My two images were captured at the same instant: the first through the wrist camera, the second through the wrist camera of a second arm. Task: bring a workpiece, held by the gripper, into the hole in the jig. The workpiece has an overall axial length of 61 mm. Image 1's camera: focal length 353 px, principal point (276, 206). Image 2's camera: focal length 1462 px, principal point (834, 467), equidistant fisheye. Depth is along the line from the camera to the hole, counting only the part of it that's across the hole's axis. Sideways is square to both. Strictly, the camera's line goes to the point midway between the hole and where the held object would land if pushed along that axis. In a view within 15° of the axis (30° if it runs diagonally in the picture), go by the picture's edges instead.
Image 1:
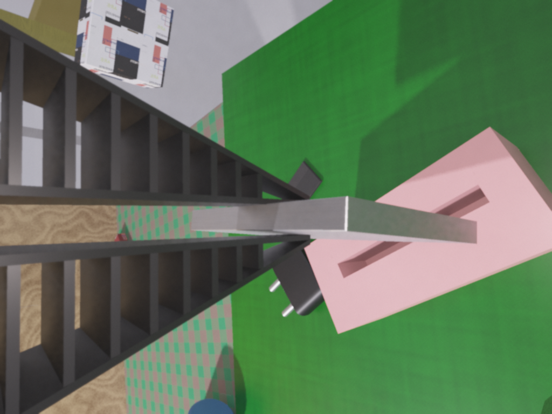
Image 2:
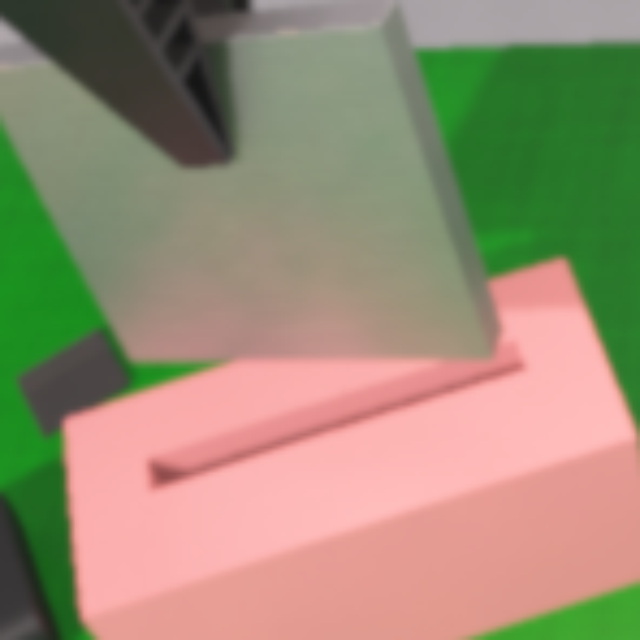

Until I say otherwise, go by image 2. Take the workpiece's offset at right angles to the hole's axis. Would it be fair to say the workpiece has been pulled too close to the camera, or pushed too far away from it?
pushed
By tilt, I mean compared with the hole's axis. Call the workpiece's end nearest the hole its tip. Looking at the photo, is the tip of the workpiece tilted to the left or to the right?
To the right.
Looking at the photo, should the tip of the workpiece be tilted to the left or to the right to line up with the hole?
To the left.
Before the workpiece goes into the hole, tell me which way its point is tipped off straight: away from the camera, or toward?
Toward
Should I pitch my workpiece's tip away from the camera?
Yes.
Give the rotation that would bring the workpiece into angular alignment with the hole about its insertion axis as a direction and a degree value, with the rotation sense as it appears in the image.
anticlockwise 28 deg
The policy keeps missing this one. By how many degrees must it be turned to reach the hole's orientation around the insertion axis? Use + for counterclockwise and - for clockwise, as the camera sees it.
28°
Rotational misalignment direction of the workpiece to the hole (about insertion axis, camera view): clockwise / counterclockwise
clockwise
